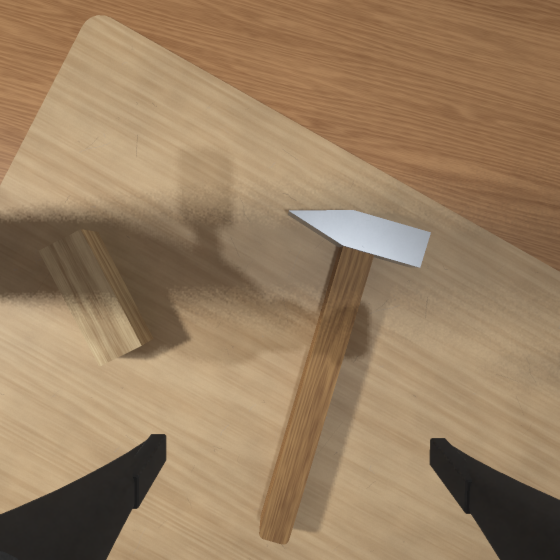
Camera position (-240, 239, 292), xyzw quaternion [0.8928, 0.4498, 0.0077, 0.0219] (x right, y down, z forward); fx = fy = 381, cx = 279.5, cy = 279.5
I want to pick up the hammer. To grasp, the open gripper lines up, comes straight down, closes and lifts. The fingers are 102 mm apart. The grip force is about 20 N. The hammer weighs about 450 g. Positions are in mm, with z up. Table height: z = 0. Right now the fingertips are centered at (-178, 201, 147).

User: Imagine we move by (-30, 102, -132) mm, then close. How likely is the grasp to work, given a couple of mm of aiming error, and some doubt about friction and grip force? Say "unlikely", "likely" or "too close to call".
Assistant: likely

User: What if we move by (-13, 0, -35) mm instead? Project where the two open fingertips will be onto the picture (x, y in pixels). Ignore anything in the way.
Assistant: (171, 390) and (384, 393)

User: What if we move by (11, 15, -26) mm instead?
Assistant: (224, 420) and (448, 423)
